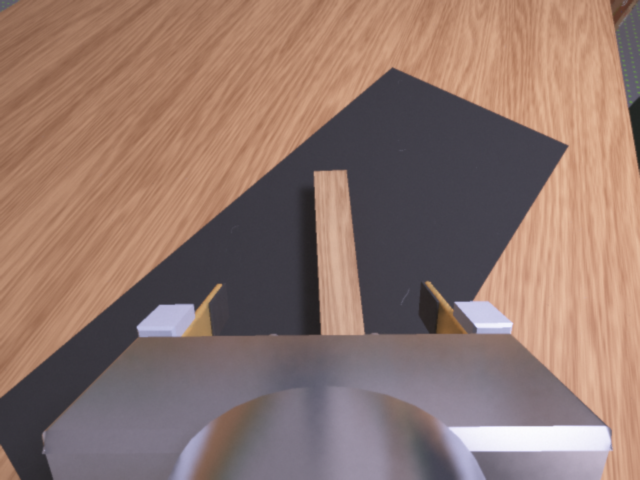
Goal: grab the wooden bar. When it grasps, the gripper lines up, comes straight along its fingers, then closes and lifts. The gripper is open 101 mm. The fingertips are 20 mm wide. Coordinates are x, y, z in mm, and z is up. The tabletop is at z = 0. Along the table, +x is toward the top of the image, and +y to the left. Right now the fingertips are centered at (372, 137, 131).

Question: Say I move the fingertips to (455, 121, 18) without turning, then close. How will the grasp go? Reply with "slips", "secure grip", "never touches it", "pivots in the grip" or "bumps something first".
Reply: secure grip

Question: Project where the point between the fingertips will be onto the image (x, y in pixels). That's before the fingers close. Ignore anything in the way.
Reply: (339, 254)

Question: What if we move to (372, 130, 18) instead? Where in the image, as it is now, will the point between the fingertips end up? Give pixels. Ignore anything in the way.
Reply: (332, 343)

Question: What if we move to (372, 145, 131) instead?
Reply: (307, 299)

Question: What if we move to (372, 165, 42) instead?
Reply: (286, 337)

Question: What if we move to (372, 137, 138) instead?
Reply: (323, 294)
